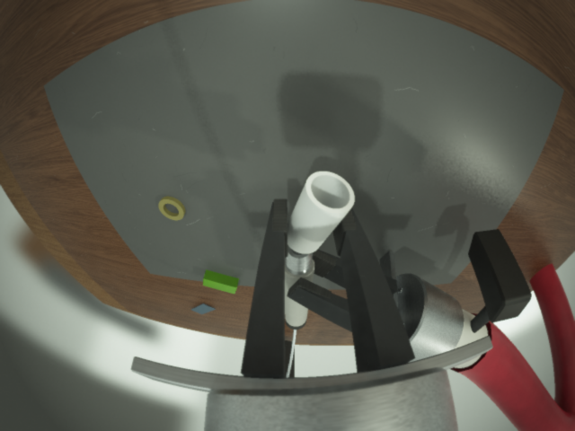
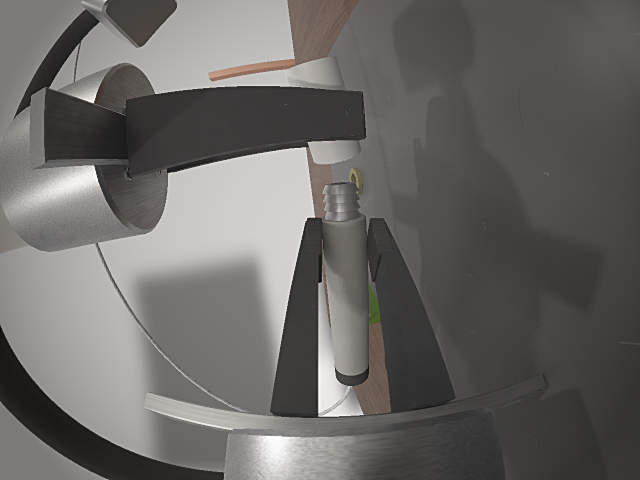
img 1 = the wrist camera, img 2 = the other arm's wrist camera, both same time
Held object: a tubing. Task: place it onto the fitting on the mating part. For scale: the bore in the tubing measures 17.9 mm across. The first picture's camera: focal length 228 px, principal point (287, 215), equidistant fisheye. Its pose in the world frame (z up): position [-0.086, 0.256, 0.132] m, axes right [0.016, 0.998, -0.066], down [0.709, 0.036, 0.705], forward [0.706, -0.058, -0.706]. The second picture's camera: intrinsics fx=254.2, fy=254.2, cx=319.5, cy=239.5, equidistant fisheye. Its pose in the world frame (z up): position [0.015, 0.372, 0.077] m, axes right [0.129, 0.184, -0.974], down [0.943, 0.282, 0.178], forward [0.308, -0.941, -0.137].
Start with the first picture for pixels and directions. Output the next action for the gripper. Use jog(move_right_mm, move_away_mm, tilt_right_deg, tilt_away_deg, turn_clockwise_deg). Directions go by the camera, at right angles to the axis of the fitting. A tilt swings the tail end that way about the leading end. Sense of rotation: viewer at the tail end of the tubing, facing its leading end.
jog(-2.1, 0.6, -15, 14, 0)
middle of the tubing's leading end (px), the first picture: (303, 236)
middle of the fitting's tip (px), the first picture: (299, 249)
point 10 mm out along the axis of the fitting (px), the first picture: (299, 239)
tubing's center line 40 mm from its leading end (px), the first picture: (328, 195)
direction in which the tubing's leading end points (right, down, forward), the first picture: [-0.22, 0.52, 0.83]
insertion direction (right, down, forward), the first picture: [0.01, 0.73, 0.68]
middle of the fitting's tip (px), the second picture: (340, 183)
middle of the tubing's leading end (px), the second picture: (337, 155)
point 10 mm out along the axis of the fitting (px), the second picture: (338, 162)
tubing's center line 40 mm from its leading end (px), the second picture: (312, 70)
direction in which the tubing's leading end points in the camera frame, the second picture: [0.28, 0.79, 0.55]
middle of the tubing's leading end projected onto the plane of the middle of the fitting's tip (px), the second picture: (340, 183)
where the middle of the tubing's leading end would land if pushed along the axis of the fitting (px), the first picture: (302, 250)
